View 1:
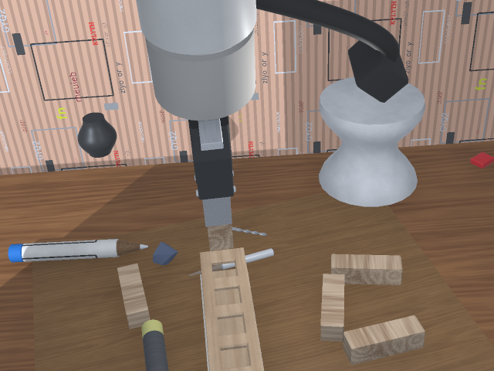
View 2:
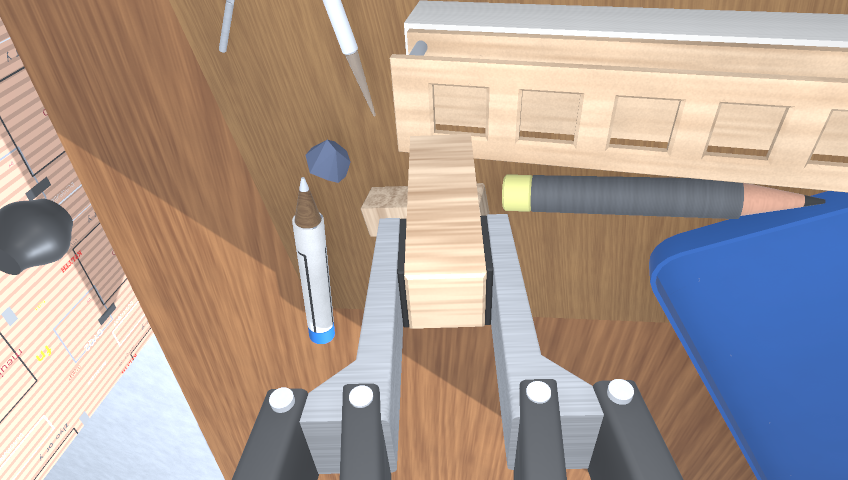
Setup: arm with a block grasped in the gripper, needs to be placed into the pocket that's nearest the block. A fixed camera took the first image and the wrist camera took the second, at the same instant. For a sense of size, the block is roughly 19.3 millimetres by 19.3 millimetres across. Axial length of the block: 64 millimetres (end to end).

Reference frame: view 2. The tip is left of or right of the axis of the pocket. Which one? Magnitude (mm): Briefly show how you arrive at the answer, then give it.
Tip at (441, 159), pocket at (458, 113)
Gap along the axis ≈ 30.8 mm
Pushed straight in, it lands at (459, 113)
Its miss has a component of 0.5 px right
Scale that way ≈ 2.7 px/mm
Offset = 0.5 / 2.7 = 0.2 mm
Final answer: right, 0.2 mm

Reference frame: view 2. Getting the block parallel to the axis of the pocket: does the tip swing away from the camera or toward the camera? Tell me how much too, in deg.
toward, 4°
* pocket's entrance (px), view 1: (223, 268)
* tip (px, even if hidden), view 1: (220, 240)
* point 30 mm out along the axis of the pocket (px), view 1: (221, 241)
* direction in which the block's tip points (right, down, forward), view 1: [0.03, 0.66, 0.75]
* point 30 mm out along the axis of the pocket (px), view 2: (441, 157)
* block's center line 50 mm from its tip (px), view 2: (444, 263)
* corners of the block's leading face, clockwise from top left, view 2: (412, 136), (468, 134), (468, 180), (416, 182)
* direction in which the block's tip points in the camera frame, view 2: [0.00, -0.66, 0.75]
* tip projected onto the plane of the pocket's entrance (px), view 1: (223, 268)

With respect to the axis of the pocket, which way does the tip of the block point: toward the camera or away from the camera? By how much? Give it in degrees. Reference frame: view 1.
away, 13°

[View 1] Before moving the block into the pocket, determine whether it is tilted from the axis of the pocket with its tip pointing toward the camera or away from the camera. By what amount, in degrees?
away, 13°
